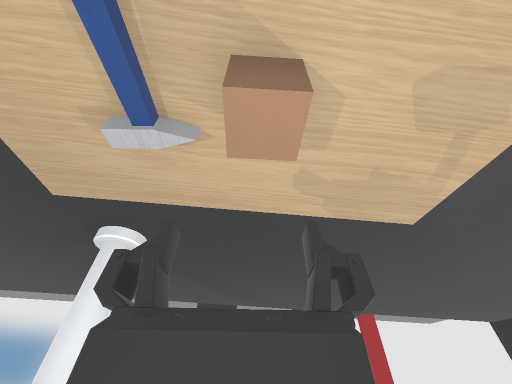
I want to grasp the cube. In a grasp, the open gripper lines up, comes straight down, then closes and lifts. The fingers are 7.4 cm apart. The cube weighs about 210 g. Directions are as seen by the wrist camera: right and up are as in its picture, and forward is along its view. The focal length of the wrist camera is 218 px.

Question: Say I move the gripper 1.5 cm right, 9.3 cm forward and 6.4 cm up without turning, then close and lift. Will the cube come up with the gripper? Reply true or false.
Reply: false
